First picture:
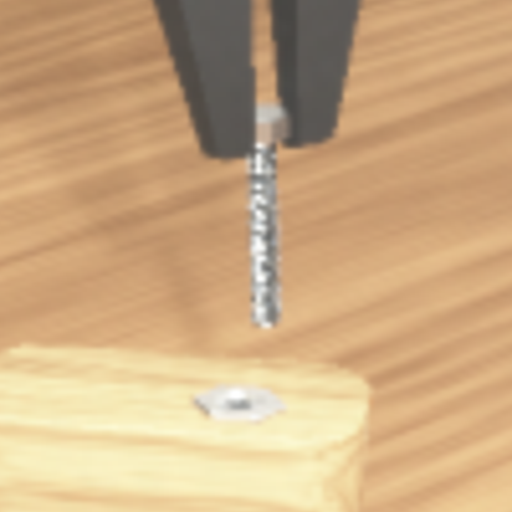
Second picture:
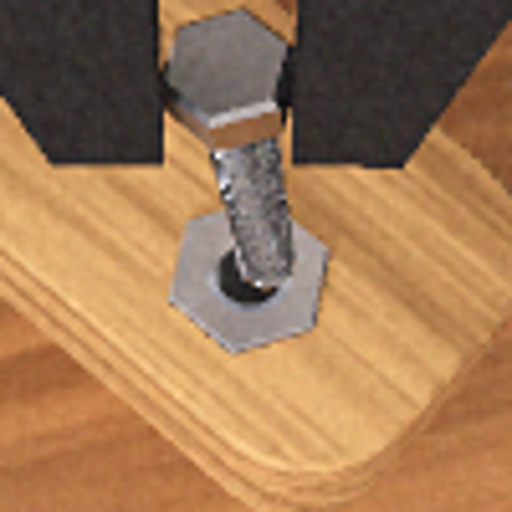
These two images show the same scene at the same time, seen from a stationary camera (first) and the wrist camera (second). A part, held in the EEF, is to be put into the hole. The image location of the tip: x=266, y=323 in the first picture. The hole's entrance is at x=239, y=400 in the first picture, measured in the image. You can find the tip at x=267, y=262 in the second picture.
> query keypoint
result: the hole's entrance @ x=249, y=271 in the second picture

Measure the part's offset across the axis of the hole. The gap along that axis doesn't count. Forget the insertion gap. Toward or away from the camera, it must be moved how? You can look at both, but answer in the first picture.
Away from the camera
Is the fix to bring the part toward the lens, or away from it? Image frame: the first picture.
Away from the lens, 3 mm.
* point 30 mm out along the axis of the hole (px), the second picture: x=255, y=140
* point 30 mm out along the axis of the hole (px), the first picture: x=249, y=228
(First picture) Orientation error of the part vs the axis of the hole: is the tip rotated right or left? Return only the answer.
right
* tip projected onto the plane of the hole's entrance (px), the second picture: x=263, y=316
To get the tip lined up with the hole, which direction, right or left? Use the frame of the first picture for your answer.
left
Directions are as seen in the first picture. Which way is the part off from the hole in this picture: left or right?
right
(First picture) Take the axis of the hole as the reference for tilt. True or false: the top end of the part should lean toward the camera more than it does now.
False
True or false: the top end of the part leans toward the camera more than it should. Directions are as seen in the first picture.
True
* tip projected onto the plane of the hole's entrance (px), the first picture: x=260, y=407
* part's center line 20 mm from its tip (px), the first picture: x=263, y=208
